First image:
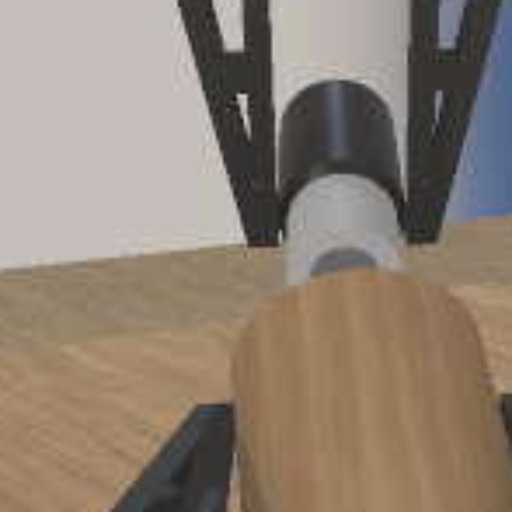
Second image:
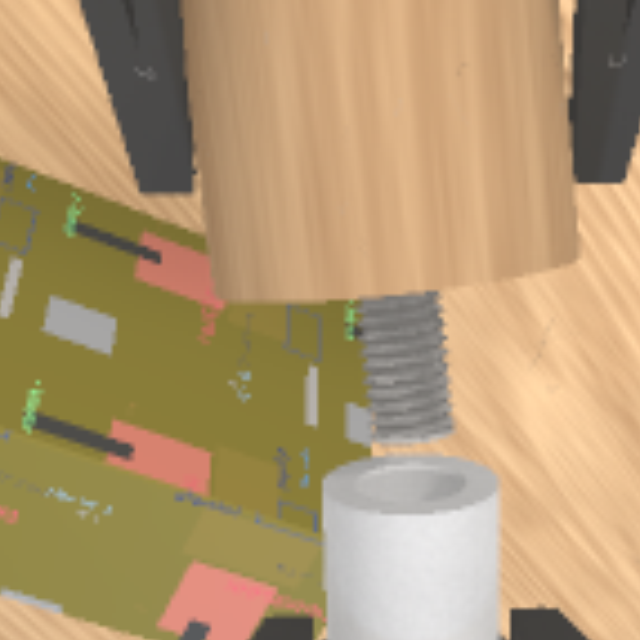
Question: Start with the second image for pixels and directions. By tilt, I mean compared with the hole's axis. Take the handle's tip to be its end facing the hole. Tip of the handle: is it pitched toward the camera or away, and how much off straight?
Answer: Toward, 7.3°
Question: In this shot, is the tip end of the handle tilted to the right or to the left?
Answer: It's tilted to the right.
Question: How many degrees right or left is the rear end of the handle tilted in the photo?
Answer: 4.9° left.
